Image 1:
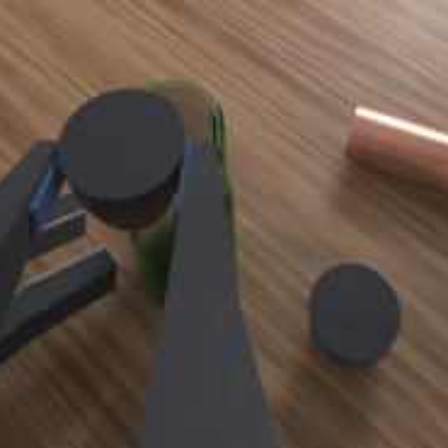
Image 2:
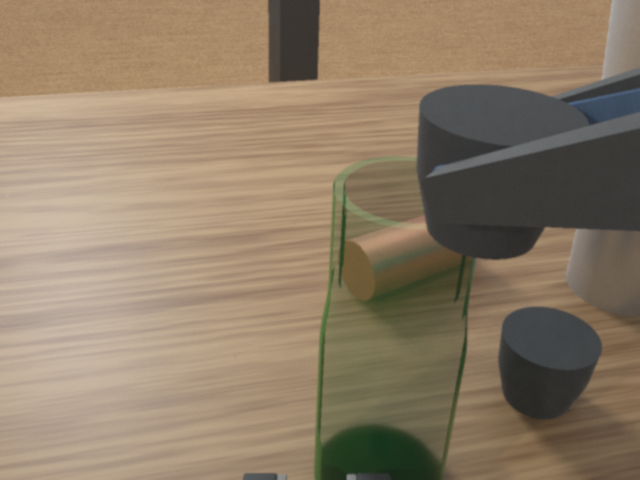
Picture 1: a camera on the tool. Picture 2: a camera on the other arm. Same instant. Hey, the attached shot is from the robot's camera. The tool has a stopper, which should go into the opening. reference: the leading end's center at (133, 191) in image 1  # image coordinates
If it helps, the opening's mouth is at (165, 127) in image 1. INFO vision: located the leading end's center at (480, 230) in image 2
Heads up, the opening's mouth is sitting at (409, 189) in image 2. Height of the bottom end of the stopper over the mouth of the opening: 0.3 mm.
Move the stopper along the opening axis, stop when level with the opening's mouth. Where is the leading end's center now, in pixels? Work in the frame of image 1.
(133, 192)

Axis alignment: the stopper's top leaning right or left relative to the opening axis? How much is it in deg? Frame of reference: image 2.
0°

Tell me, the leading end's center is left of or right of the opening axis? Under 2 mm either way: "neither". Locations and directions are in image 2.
Right

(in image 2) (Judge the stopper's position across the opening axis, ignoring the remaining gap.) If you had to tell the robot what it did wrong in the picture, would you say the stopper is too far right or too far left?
I'd say it's too far right.

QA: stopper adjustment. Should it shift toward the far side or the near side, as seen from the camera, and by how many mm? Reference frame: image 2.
Far side, 14 mm

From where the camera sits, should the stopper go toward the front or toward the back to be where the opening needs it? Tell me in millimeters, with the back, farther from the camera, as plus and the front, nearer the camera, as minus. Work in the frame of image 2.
+14 mm

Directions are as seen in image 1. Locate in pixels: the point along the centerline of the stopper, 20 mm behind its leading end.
(124, 150)

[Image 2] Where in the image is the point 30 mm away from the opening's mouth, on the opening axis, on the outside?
(424, 54)

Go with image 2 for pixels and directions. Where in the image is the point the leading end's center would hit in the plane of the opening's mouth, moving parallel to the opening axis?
(480, 231)

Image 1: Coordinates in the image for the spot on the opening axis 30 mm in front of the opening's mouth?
(154, 61)

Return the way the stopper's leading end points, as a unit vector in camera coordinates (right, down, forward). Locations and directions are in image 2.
[-0.04, 0.85, 0.52]
